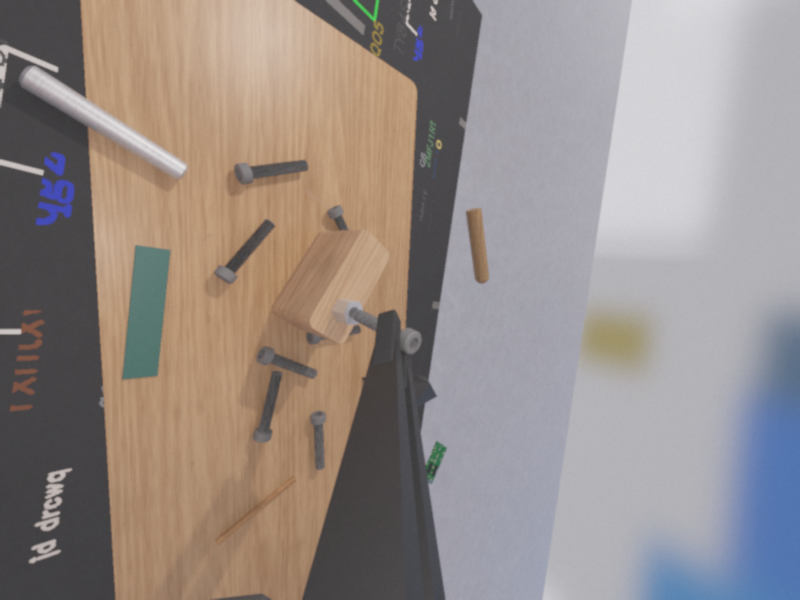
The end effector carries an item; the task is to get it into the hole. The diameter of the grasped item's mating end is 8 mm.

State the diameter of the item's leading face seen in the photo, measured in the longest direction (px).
13

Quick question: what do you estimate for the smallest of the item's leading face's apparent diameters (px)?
9

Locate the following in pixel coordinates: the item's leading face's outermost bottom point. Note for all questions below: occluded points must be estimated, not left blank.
(356, 321)

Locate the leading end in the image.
(358, 315)

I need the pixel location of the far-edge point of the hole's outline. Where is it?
(358, 314)

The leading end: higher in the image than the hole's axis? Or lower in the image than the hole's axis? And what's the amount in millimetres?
1 mm lower

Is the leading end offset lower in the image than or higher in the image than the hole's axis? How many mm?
1 mm lower

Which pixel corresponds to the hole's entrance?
(354, 313)

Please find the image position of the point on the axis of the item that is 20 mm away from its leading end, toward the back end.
(378, 325)

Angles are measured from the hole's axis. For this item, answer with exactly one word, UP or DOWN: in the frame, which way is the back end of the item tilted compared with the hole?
DOWN

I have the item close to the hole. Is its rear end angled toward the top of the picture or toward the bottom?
Bottom

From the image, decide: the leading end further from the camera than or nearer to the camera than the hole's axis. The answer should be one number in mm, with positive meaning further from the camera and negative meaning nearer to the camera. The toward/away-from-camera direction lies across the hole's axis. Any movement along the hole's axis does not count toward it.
1

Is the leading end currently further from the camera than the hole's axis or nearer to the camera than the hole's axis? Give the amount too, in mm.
1 mm further

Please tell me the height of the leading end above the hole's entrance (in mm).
4

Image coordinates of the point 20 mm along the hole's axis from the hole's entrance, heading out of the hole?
(375, 318)
